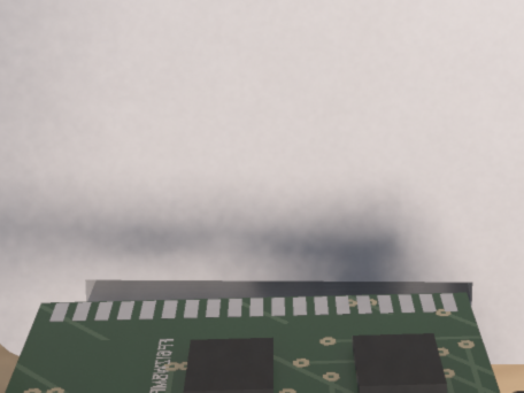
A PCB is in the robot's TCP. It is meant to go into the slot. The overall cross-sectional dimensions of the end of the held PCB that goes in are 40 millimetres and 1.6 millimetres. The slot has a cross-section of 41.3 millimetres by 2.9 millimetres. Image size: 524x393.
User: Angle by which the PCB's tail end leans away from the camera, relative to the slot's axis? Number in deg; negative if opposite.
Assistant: -4
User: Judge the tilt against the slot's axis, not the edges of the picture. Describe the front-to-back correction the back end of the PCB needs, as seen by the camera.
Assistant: Leaning away from the camera
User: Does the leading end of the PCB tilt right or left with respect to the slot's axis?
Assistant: Left
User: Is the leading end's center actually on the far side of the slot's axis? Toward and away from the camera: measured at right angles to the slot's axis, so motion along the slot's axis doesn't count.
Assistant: No
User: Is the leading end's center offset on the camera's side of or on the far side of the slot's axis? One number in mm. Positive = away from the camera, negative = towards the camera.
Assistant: -6.3
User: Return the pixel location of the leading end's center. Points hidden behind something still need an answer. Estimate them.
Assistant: (256, 304)
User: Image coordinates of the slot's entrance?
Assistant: (279, 293)
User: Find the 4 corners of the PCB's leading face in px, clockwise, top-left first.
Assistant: (43, 301), (464, 291), (464, 307), (43, 317)
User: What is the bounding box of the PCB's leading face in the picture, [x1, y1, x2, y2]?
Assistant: [43, 291, 464, 317]
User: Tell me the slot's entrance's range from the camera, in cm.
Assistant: 13.8 cm
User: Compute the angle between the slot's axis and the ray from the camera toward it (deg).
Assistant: 29 degrees
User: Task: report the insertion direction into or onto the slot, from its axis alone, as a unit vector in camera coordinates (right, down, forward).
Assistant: [-0.02, -0.23, 0.97]
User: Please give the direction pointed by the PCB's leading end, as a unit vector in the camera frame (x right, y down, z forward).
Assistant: [-0.08, -0.17, 0.98]
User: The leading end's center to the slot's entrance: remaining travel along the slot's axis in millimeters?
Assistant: 13.9 mm
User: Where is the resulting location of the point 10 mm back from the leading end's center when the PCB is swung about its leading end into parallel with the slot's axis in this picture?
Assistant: (248, 363)
